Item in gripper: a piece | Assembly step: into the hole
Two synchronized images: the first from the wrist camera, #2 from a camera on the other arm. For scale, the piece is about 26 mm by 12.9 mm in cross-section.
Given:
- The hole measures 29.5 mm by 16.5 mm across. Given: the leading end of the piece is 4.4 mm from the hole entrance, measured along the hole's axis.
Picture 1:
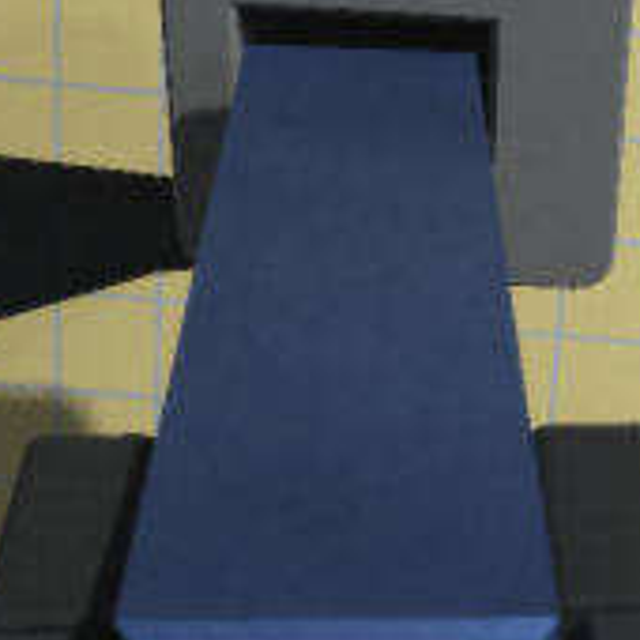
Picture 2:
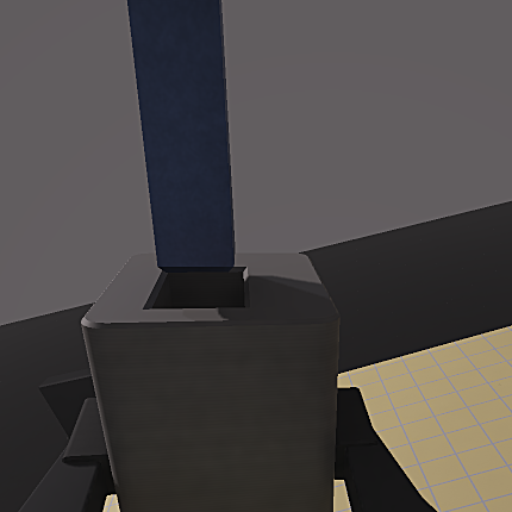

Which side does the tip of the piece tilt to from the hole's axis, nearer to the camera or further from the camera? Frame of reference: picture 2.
Nearer
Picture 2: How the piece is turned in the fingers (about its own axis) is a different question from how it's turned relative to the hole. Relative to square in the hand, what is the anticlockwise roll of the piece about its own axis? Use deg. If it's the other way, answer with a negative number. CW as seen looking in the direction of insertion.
-2
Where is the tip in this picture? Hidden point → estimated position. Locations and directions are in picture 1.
[361, 101]
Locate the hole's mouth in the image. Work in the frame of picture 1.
[365, 87]
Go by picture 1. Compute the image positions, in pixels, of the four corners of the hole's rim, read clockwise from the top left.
[235, 9], [491, 25], [487, 161], [242, 147]
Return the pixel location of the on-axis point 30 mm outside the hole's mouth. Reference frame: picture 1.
[341, 176]
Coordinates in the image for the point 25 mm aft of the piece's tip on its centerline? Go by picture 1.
[359, 178]
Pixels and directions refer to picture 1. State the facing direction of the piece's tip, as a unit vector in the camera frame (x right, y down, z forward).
[-0.12, -0.55, 0.83]
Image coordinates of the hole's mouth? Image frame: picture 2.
[202, 285]
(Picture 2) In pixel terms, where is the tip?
[201, 262]
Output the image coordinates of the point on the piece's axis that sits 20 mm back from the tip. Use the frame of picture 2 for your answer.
[192, 146]
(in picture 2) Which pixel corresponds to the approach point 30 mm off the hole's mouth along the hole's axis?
[186, 110]
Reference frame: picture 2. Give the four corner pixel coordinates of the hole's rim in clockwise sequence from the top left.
[167, 268], [243, 267], [244, 306], [148, 307]
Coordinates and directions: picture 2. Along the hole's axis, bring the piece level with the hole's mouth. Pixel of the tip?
[203, 285]
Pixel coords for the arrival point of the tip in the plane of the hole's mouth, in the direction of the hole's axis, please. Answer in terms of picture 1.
[365, 89]
